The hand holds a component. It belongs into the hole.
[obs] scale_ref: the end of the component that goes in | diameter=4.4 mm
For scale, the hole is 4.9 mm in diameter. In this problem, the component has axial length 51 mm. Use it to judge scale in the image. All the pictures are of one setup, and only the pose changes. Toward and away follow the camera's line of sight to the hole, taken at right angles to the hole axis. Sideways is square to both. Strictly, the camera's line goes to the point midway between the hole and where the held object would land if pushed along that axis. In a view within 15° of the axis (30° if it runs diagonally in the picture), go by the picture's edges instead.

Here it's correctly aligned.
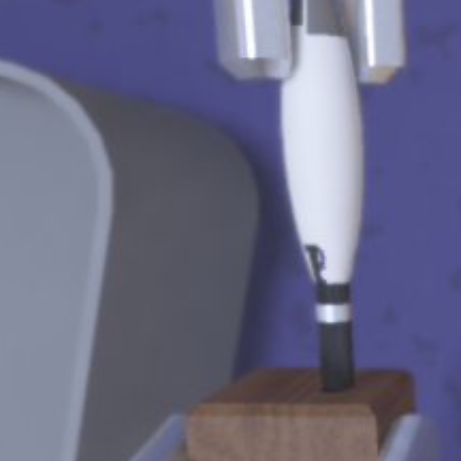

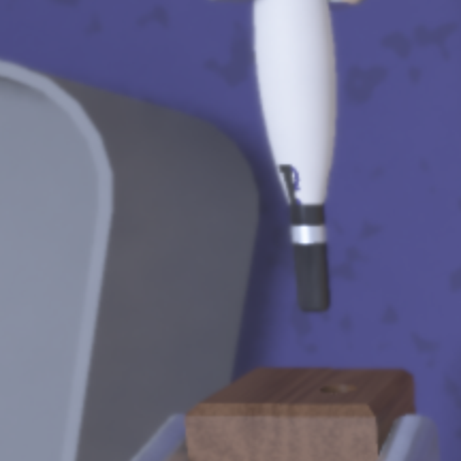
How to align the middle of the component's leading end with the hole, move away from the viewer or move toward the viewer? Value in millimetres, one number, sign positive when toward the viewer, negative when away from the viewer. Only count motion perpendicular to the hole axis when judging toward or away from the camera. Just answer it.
4.9
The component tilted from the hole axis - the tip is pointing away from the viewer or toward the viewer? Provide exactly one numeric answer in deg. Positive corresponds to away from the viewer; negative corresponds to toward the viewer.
0
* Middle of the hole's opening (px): (338, 388)
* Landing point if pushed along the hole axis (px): (319, 381)

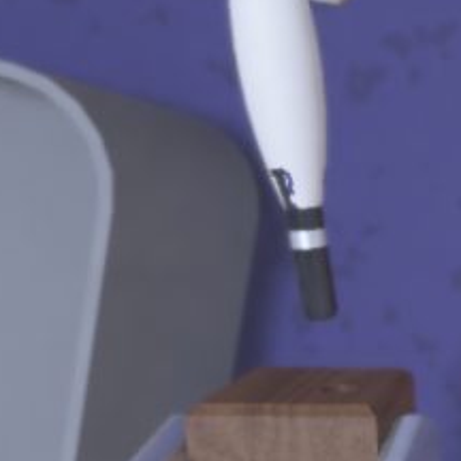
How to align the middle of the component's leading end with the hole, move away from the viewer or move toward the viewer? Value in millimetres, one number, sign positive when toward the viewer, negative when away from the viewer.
-1.1
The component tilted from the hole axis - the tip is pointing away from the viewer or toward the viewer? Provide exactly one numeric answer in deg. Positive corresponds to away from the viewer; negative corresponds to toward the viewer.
1
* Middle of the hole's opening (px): (338, 388)
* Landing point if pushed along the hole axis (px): (326, 391)

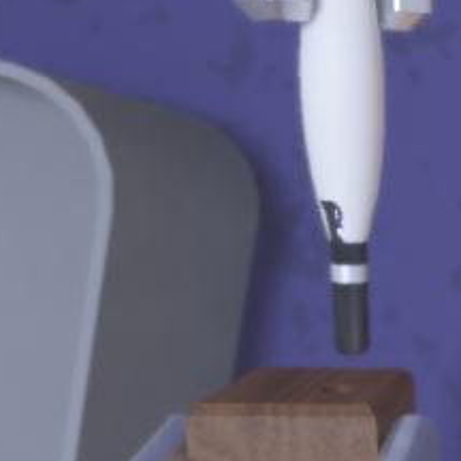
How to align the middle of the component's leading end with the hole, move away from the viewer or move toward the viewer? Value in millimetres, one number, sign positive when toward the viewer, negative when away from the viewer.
-5.7
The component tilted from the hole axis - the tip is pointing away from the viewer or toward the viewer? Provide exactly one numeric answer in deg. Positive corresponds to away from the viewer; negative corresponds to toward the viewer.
3
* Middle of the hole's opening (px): (338, 388)
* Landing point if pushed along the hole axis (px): (355, 397)

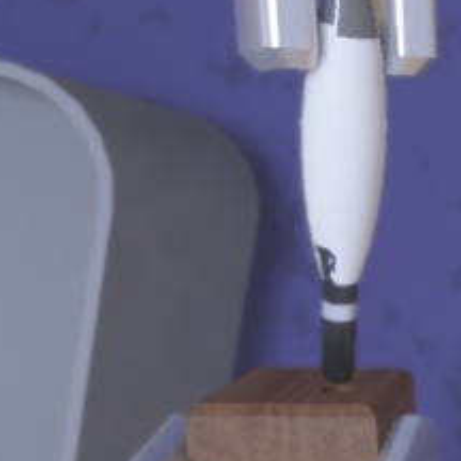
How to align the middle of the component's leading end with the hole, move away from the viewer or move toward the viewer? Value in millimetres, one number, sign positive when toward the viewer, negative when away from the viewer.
0.1
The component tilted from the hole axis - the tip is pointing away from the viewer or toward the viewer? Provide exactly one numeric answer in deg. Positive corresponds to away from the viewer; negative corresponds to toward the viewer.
15
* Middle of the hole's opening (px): (338, 388)
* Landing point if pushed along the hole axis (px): (338, 388)

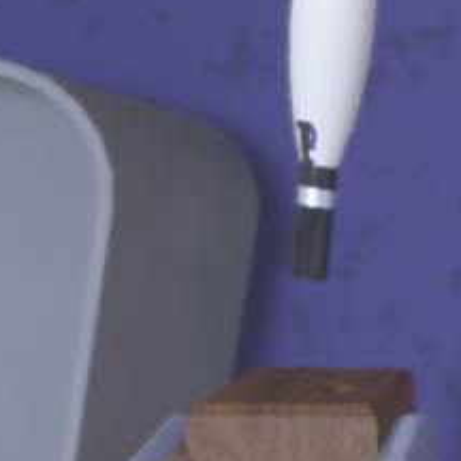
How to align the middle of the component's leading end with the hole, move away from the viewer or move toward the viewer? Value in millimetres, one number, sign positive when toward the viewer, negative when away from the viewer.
-1.4
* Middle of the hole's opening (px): (338, 388)
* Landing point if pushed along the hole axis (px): (317, 392)

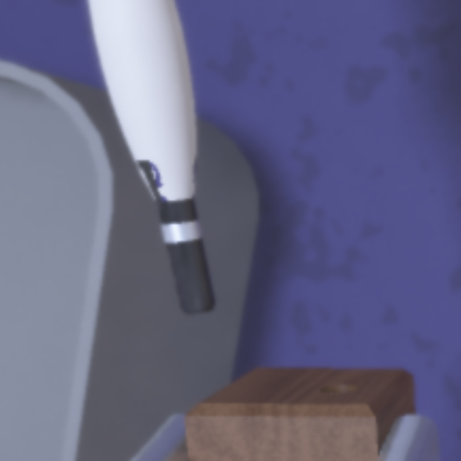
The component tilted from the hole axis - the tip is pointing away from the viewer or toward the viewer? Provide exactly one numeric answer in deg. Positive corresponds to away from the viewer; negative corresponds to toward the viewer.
2
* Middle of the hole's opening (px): (338, 388)
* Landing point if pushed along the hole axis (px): (207, 391)

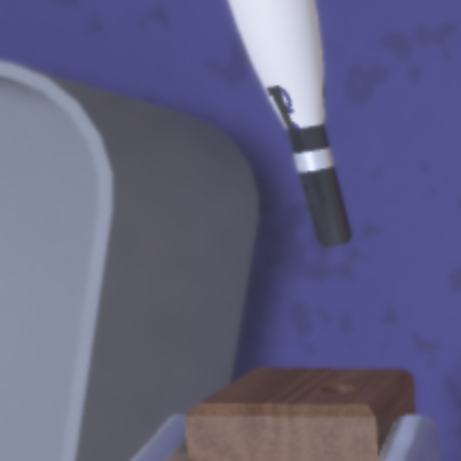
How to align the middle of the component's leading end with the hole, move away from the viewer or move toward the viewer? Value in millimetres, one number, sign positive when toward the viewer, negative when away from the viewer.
-5.3
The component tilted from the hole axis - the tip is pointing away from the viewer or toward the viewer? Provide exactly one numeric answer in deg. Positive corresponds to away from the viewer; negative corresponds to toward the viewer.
3
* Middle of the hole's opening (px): (338, 388)
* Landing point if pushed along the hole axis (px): (345, 397)
